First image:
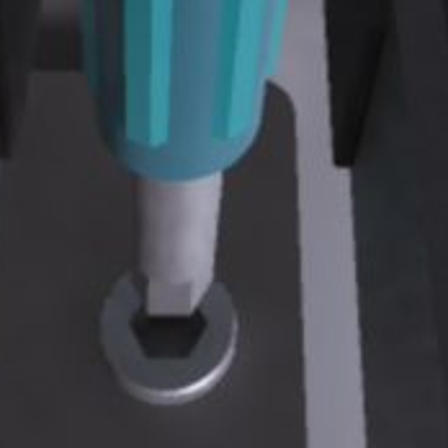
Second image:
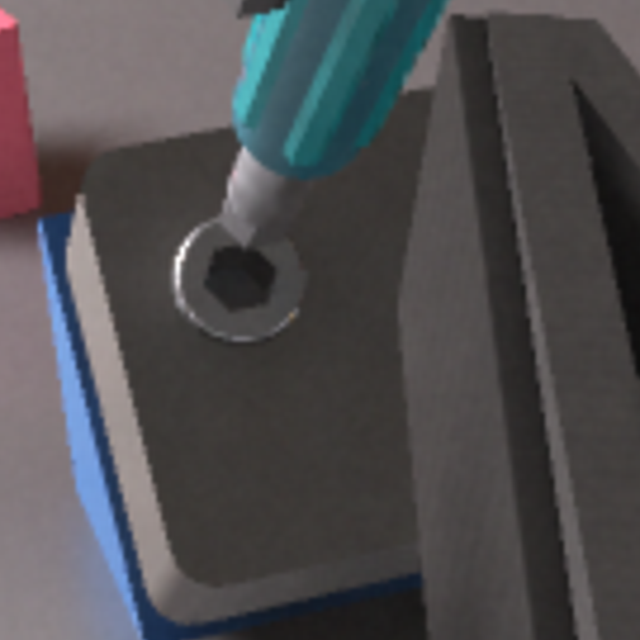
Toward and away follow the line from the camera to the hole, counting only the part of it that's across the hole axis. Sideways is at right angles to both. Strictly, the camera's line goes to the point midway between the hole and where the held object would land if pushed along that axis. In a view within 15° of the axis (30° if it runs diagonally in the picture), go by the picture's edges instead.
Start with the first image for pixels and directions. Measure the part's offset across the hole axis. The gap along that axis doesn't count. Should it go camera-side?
No.
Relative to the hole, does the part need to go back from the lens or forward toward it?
Back from the lens, 2.8 mm.
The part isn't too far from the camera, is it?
No, it isn't.
